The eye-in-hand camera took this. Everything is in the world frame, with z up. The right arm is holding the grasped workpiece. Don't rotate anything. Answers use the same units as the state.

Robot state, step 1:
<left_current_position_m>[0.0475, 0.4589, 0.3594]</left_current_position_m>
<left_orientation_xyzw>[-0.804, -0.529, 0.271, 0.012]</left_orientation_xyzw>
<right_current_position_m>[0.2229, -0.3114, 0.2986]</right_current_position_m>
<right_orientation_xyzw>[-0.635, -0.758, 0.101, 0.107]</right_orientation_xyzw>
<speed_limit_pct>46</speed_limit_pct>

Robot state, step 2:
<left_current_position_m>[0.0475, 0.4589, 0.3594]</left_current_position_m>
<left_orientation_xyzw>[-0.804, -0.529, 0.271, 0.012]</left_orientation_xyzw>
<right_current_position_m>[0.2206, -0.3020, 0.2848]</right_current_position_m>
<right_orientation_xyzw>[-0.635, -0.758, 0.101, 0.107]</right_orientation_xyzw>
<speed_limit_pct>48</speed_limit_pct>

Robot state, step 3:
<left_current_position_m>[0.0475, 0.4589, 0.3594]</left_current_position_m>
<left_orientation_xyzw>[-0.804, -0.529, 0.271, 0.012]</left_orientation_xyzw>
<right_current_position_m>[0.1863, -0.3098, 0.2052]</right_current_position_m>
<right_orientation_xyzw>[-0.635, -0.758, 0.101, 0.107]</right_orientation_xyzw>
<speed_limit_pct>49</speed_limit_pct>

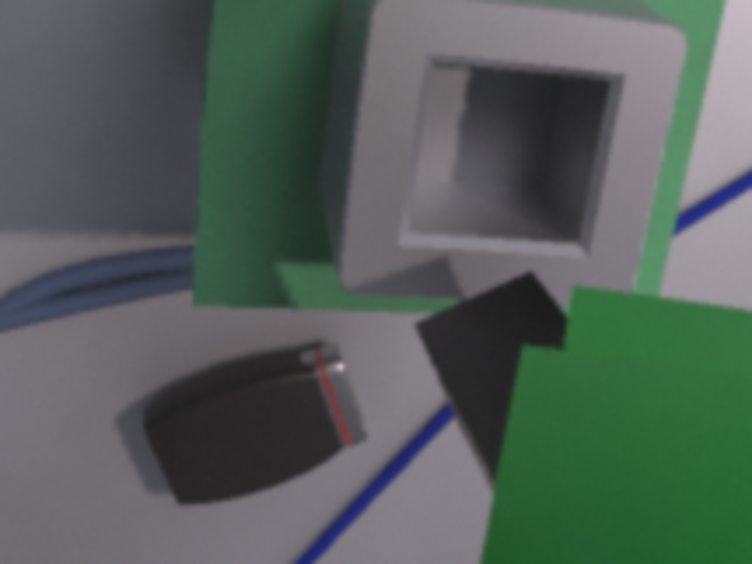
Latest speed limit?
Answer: 49%
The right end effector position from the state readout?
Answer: [0.1863, -0.3098, 0.2052]
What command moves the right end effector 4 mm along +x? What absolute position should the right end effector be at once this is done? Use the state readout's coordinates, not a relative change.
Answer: [0.1903, -0.3098, 0.2052]
